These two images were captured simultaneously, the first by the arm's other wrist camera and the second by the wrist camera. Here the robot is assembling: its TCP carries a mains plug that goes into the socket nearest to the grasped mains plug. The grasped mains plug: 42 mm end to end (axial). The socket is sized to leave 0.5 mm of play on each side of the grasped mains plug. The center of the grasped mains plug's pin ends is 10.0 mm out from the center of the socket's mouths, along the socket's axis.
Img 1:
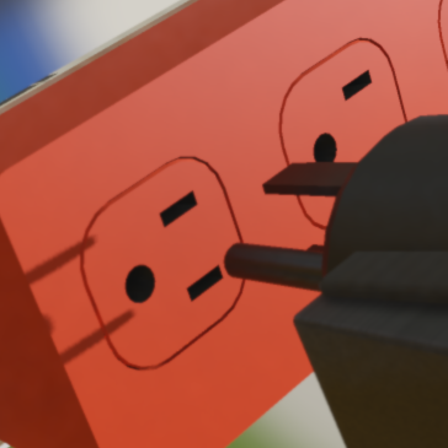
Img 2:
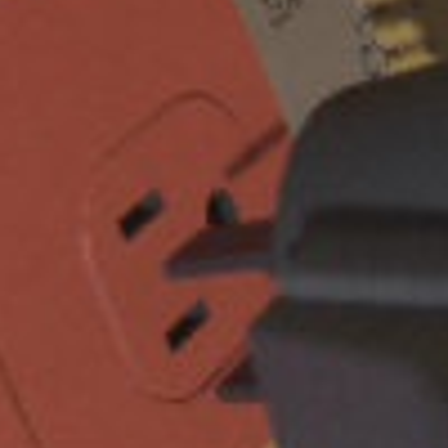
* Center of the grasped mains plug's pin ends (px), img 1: (262, 237)
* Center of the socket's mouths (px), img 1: (168, 263)
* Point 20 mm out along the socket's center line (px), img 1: (311, 280)
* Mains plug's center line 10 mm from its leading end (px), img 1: (344, 246)
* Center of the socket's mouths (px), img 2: (193, 244)
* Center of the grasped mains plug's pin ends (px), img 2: (236, 286)
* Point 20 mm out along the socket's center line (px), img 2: (349, 229)
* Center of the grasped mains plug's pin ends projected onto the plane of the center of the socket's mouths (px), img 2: (161, 289)
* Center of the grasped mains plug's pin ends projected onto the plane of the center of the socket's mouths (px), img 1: (196, 233)

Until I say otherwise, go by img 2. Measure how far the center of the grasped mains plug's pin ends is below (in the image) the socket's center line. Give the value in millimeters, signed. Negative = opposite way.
+4.3

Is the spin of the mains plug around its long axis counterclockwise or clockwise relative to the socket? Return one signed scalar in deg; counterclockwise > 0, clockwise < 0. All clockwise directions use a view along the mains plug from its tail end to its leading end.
0.0

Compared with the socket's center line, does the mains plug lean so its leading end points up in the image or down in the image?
Down

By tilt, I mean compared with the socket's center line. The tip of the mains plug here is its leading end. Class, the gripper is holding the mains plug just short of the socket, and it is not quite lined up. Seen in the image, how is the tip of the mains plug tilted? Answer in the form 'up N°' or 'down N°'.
down 2.4°

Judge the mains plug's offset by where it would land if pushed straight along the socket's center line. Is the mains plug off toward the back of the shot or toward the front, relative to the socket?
Toward the front

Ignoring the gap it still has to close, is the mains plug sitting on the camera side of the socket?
Yes

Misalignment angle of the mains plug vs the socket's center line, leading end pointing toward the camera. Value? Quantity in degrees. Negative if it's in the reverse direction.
-1.4

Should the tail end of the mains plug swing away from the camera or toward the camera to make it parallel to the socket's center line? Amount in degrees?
Away, 1.4°

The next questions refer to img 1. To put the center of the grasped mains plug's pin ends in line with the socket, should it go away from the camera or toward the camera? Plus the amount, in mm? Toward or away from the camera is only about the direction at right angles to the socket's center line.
Toward, 4.9 mm

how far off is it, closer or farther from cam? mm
farther, 4.9 mm
